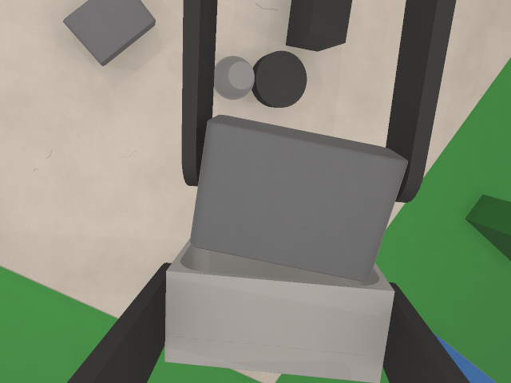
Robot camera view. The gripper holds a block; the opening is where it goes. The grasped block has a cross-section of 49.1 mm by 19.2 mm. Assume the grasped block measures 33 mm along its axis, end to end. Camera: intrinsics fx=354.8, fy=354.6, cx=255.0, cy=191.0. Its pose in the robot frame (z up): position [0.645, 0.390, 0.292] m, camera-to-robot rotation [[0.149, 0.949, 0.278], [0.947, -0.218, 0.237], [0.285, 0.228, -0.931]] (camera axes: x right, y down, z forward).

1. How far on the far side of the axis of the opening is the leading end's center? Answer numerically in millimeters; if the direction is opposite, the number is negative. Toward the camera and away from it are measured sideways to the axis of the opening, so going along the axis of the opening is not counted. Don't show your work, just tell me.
-6.2

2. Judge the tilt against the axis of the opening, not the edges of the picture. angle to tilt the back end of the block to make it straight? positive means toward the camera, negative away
-5°

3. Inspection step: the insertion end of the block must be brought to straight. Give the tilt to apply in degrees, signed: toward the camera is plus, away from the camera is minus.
5°

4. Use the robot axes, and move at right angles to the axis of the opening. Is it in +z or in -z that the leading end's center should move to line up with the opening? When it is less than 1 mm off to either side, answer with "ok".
-z

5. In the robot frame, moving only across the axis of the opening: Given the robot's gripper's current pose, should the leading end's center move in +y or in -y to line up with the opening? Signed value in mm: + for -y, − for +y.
-2.3

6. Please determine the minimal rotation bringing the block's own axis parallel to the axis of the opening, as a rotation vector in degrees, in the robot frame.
[-2, -7, 5]

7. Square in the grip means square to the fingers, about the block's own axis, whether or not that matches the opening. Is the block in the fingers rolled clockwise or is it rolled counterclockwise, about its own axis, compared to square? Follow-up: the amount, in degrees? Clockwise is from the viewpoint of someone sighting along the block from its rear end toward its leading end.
0 degrees

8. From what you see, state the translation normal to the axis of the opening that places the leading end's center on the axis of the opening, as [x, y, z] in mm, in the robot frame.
[0.6, 2.3, -5.7]

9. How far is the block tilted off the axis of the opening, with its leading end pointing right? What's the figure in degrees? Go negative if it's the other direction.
-7

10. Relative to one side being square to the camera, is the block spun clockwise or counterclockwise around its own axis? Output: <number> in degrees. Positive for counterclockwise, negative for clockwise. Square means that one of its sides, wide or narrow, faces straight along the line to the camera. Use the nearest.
5

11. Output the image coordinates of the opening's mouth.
[278, 258]

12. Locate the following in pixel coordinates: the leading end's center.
[279, 248]

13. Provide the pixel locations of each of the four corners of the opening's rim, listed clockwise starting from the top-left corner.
[196, 236], [362, 250], [386, 287], [174, 268]

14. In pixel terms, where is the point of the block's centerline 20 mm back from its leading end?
[294, 182]

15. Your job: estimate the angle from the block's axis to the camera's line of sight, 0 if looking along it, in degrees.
64

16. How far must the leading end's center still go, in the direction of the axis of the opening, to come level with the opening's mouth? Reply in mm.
5.6 mm

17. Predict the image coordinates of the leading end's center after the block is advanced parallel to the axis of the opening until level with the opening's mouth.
[277, 266]
